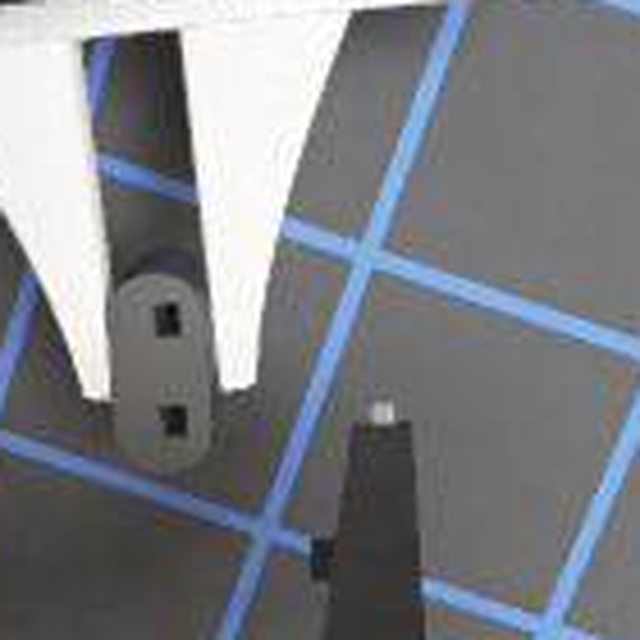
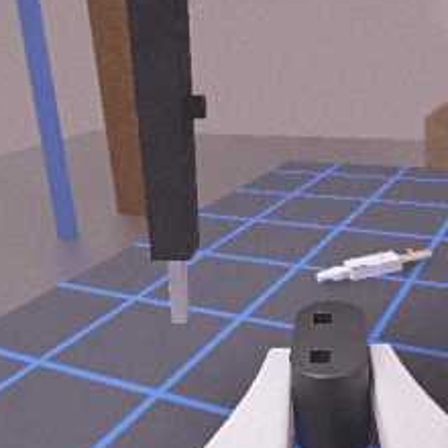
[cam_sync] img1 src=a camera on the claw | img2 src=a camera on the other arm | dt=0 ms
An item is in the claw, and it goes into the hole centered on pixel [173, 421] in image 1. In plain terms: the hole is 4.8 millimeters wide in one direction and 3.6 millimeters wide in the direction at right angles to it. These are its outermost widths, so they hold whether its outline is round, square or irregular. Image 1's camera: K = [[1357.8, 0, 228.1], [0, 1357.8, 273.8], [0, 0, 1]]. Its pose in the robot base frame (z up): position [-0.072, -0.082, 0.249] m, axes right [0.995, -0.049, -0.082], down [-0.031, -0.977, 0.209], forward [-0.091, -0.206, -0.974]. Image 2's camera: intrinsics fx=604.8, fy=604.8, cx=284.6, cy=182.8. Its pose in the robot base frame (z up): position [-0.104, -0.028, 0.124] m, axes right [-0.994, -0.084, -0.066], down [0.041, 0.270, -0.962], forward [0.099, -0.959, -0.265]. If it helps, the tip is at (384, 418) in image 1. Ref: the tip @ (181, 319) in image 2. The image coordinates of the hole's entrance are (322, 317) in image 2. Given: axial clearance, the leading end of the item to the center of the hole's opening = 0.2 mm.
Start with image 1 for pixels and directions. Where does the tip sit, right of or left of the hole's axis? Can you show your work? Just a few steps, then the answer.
Tip at (384, 418), hole at (173, 421)
Gap along the axis ≈ 0.2 mm
Pushed straight in, it lands at (384, 418)
Its miss has a component of 209.2 px right
Scale that way ≈ 6.98 px/mm
Offset = 209.2 / 6.98 = 30.0 mm
=> Right
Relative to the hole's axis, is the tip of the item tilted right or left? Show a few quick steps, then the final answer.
Tip at (384, 418)
50 mm back along its center line: (380, 578)
If it were straight, that would be at (400, 572)
The difference has a component of 18.5 px left
At about 9.43 px/mm, that's 18.5 / 9.43 = 2.0 mm
Its rear end leans asin(2.0 / 50) = 2° that way, so its tip points right
=> Right
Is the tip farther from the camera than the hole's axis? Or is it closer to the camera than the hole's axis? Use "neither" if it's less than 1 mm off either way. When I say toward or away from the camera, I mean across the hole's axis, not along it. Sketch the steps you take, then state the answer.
Image 1: tip at (384, 418), hole at (173, 421)
Image 2: tip at (181, 319), hole at (322, 317)
Let g be the gap along the axis, d the offset away from image 1's camera, and s the offset to the right in image 1
s ≈ 30.0 mm
In image 1 it looks -10.5 mm out along the axis: 0.35 g + 0.91 d - 0.2 s = -10.5
In image 2 it looks 1.0 mm out along the axis: 0.89 g + 0.45 d + 0.1 s = 1.0
Solving: g = 0.3 mm, d = -5.1 mm
=> Closer
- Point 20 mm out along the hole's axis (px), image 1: (155, 472)
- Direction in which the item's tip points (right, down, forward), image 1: [0.12, -0.24, 0.96]
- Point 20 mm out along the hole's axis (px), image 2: (317, 226)
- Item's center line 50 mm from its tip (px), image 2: (164, 84)
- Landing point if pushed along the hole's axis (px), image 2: (181, 319)
